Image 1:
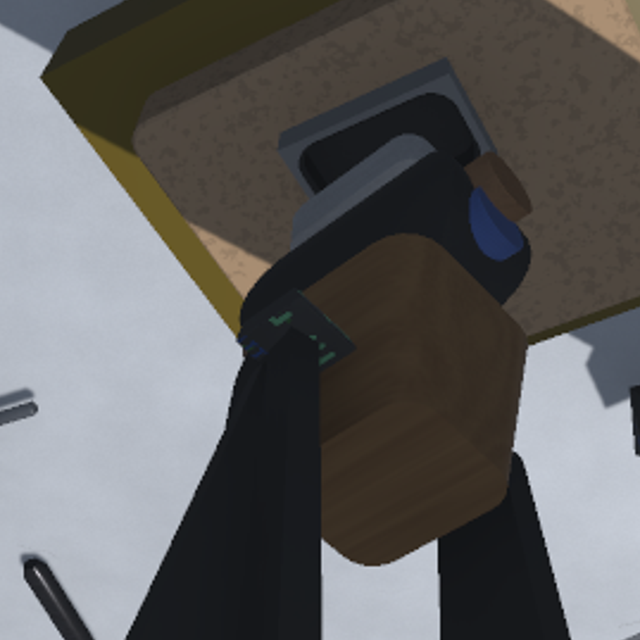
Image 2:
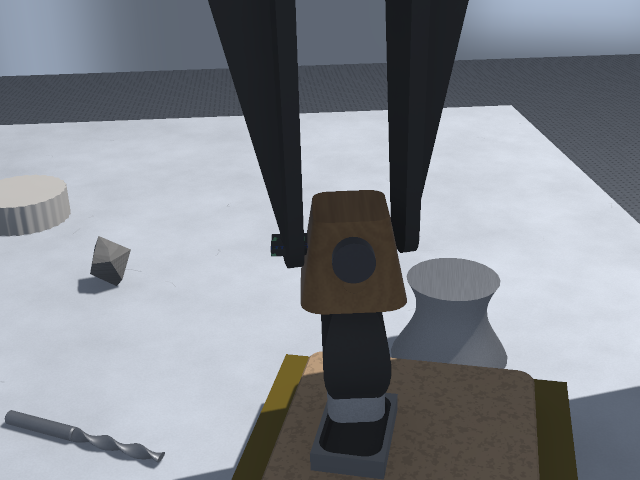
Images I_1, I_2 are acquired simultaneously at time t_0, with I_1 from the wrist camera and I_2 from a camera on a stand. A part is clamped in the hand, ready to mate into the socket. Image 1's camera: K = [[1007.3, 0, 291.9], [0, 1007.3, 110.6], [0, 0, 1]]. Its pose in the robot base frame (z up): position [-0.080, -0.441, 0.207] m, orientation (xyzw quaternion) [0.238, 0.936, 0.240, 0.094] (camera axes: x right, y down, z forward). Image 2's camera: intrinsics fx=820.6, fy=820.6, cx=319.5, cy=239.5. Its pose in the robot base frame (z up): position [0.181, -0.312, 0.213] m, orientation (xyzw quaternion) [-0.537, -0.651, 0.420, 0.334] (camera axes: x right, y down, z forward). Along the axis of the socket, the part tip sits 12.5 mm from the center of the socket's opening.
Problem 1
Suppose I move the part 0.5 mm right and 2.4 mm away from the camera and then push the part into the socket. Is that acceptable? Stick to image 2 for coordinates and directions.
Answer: Not yet. Turn the part 12.7 degrees clockwise, as seen from its back end. Then make that move, and guide it straight in.
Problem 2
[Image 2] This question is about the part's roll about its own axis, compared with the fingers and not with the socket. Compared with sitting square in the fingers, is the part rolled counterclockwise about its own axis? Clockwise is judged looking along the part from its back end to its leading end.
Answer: No
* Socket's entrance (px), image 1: [389, 160]
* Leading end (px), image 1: [378, 202]
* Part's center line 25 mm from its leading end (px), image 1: [381, 287]
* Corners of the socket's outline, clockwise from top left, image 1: [295, 155], [442, 90], [483, 164], [340, 224]
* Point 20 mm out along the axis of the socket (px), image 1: [391, 222]
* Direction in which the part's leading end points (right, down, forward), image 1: [0.06, -0.46, 0.88]
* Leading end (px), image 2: [354, 395]
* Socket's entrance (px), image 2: [356, 422]
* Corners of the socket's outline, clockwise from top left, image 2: [337, 391], [389, 397], [377, 456], [319, 449]
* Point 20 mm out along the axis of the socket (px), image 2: [356, 371]
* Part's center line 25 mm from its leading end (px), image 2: [352, 327]
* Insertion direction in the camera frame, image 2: [0.02, 0.91, 0.42]
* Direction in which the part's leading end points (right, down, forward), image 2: [0.04, 0.92, 0.40]
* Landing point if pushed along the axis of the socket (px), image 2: [354, 426]
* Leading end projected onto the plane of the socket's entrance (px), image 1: [377, 164]
